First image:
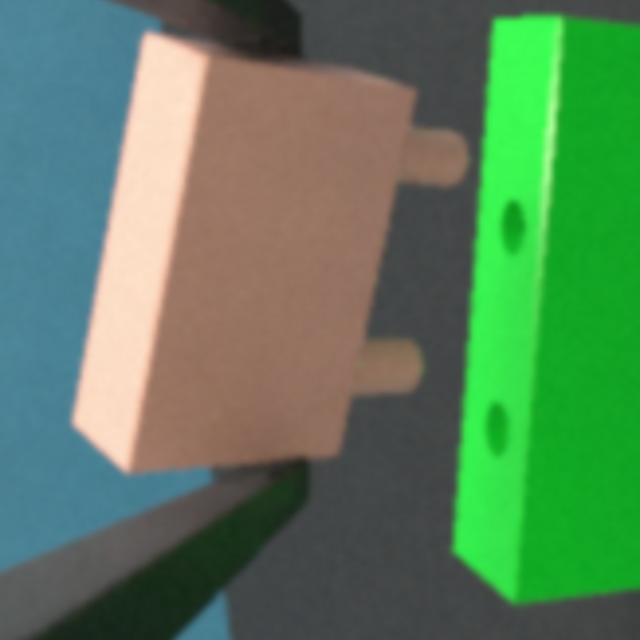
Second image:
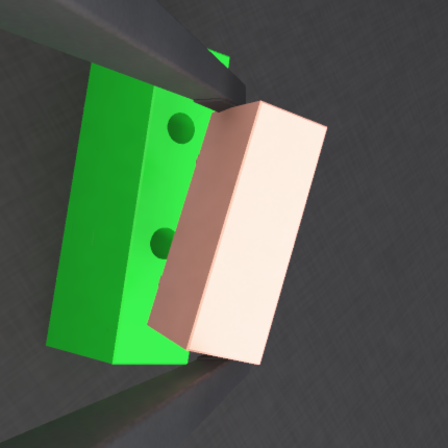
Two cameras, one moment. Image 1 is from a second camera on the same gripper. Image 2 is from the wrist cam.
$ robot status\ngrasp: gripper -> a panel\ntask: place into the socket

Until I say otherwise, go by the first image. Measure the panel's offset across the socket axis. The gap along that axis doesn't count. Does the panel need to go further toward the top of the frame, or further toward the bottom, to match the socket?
Further toward the bottom

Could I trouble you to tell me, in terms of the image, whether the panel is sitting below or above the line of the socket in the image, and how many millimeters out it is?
Above, 10.2 mm

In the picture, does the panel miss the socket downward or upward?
It misses upward in the picture.

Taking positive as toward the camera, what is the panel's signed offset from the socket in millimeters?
+3.6 mm

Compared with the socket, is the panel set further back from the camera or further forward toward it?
Further forward

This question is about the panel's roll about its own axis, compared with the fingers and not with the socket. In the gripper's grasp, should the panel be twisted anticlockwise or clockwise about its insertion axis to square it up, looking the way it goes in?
Anticlockwise

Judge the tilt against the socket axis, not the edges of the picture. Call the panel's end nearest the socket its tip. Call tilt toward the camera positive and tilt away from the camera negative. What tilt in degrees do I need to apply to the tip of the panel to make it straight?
+17°

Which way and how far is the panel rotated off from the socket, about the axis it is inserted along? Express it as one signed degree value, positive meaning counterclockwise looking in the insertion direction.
-7°
